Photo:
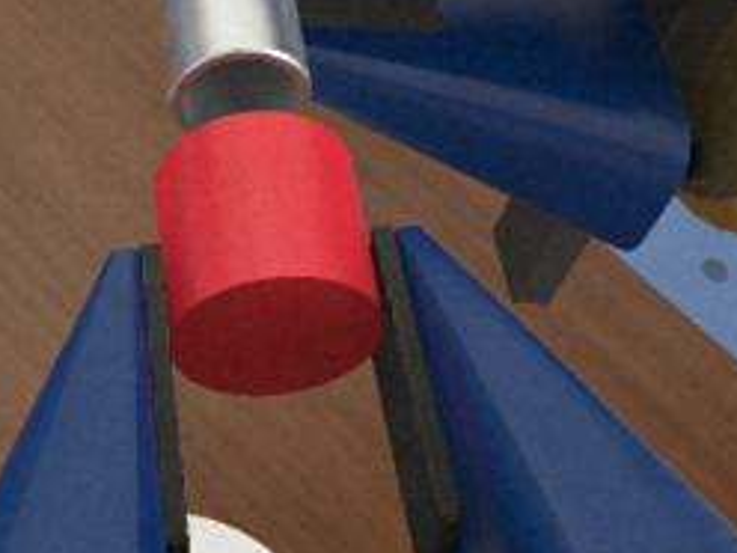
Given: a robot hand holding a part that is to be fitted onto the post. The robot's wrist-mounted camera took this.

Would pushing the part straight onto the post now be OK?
Yes. It's lined up and straight, so slide it straight on.
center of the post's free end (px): [240, 100]
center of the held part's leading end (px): [251, 176]
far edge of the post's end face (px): [247, 146]
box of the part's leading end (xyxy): [152, 109, 350, 237]
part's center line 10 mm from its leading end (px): [265, 267]
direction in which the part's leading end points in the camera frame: [-0.07, -0.81, 0.59]
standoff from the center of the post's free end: 9 mm
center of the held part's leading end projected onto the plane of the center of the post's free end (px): [240, 100]
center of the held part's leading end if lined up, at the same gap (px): [251, 176]
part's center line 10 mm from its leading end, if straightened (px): [265, 267]
